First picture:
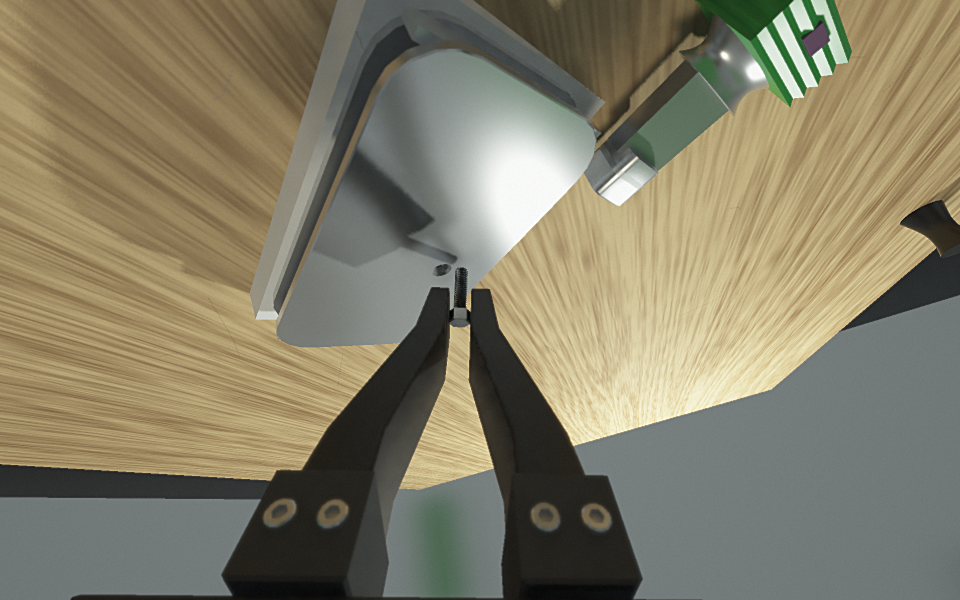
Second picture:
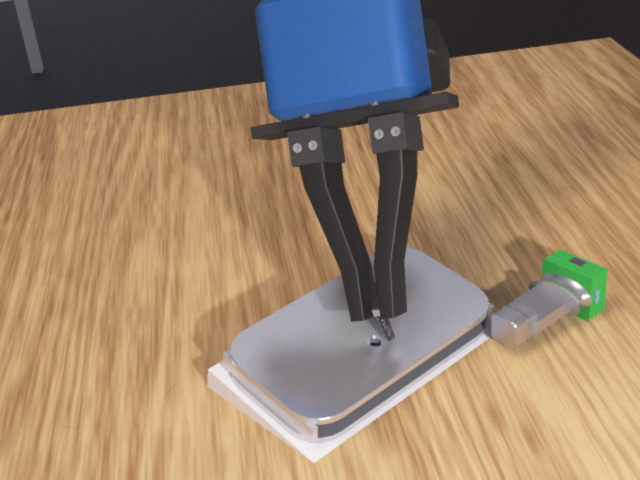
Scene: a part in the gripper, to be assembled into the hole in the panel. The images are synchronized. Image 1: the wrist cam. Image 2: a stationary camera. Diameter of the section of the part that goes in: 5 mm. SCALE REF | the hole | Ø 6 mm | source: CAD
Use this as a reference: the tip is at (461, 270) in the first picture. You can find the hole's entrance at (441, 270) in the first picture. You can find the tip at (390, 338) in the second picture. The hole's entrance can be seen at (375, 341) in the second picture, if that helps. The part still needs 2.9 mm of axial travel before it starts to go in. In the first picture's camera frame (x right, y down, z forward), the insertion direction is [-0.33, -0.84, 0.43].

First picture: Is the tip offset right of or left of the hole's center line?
Right

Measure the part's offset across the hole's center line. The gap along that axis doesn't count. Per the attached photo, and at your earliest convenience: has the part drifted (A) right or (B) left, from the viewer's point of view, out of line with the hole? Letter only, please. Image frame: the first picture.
A

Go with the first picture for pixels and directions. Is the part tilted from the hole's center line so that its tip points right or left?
Right
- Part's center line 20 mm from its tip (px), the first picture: (459, 316)
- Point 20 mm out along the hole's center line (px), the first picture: (457, 313)
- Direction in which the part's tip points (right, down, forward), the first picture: [0.01, -0.89, 0.45]
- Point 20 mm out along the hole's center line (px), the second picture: (378, 311)
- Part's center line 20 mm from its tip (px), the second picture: (379, 308)
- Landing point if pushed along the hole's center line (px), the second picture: (390, 342)
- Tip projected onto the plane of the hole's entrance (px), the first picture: (459, 264)

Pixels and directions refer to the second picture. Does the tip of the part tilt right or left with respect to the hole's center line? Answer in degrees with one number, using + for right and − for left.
20
